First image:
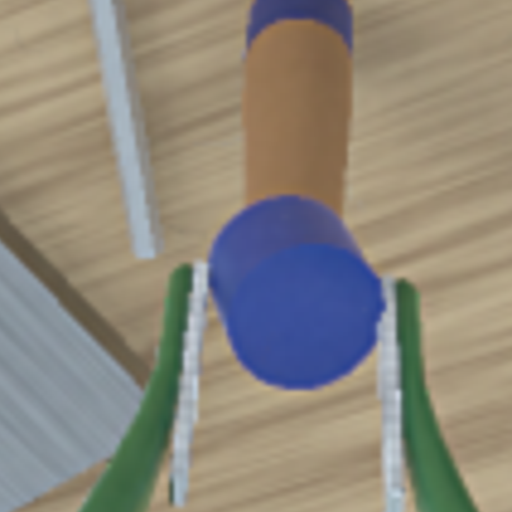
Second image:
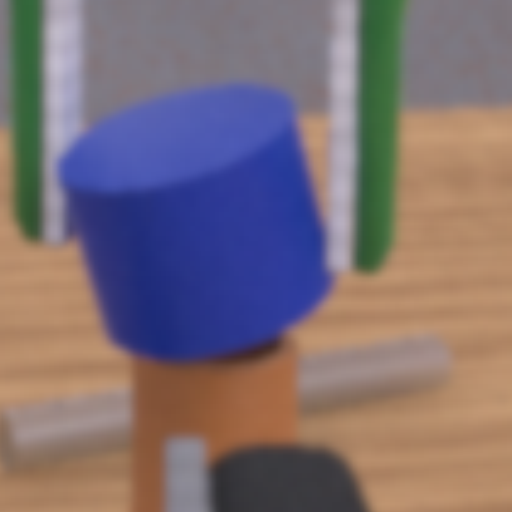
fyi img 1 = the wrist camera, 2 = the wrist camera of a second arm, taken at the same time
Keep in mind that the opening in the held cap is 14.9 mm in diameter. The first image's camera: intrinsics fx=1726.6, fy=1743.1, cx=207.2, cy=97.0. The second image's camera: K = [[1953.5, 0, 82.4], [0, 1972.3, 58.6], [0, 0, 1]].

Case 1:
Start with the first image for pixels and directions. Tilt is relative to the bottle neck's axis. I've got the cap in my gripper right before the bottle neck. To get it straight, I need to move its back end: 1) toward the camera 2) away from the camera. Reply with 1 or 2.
2

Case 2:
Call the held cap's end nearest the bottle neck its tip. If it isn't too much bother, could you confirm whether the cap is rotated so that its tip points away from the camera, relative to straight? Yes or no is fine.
Yes

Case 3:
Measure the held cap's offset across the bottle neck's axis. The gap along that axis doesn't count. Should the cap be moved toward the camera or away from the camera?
away from the camera

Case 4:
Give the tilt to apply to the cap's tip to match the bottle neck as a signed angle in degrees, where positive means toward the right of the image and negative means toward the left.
+14°
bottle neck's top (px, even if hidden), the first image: (291, 273)
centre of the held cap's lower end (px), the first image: (281, 265)
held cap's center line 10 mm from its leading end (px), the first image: (299, 303)
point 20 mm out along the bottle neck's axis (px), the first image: (287, 379)
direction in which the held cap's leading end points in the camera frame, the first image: [-0.17, -0.34, 0.92]
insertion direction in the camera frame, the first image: [0.06, -0.50, 0.86]
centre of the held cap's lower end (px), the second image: (220, 300)
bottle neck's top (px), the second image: (214, 339)
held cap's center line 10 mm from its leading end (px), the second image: (186, 180)
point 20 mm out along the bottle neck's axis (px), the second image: (219, 88)
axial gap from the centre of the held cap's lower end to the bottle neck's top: 5 mm
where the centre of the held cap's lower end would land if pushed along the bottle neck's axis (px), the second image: (218, 361)
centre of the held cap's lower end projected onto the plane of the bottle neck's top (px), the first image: (282, 241)

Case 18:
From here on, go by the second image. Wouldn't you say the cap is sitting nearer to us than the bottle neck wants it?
Yes
